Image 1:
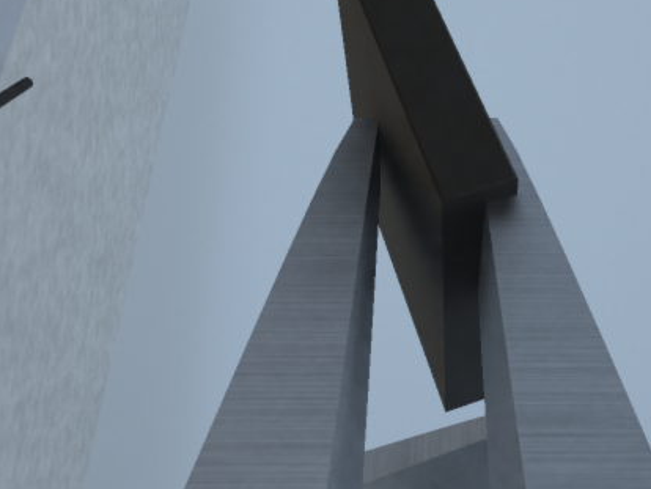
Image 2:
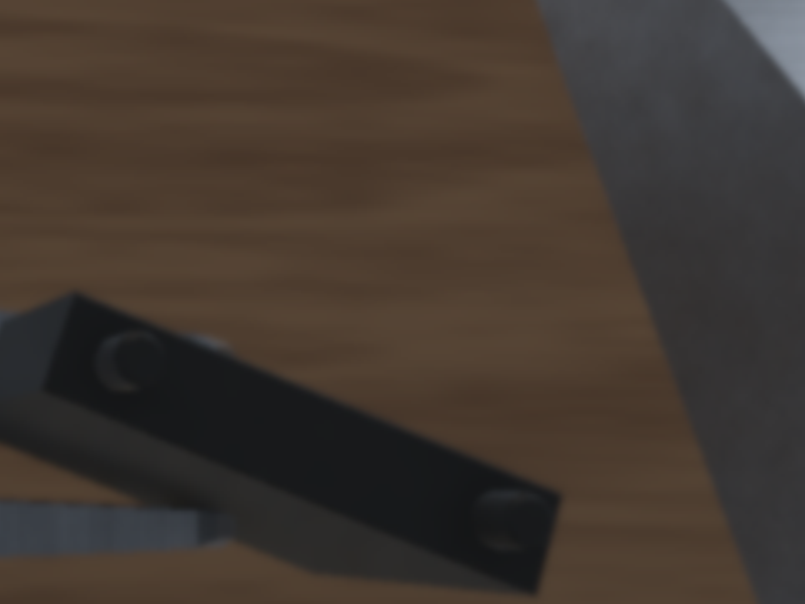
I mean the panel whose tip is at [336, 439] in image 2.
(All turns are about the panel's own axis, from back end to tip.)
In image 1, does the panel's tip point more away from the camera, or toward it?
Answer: Away

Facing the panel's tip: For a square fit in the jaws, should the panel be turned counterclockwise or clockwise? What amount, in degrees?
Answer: 18.8° counterclockwise

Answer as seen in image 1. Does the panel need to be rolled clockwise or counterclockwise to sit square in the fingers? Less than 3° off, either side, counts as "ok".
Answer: Clockwise

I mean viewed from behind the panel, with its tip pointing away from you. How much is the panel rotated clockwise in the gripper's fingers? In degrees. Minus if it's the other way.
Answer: -18.8

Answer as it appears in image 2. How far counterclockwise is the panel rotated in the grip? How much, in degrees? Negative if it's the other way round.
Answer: -18.8
